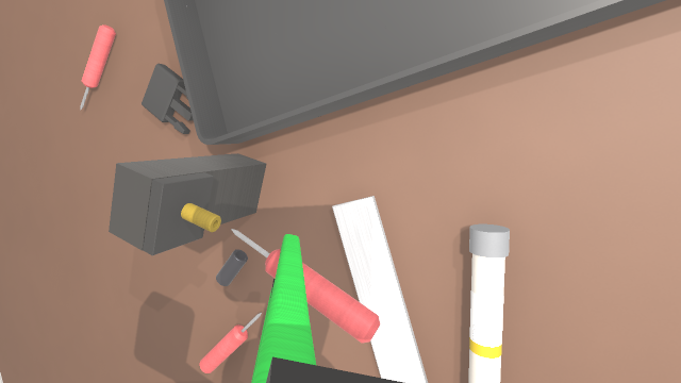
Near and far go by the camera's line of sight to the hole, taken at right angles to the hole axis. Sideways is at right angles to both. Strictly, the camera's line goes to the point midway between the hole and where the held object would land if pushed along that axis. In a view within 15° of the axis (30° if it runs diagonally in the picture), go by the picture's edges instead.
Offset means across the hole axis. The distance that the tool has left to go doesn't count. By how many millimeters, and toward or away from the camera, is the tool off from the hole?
2 mm away from the camera.
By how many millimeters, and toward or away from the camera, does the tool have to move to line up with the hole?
2 mm toward the camera.
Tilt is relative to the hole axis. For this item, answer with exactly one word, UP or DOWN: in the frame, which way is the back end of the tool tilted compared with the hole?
DOWN
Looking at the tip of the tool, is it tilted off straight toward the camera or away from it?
Toward
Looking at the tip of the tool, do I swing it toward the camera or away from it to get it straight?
Away
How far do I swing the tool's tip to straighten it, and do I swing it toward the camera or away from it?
4°, away from the camera
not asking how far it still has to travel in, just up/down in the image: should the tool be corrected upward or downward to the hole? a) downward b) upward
a
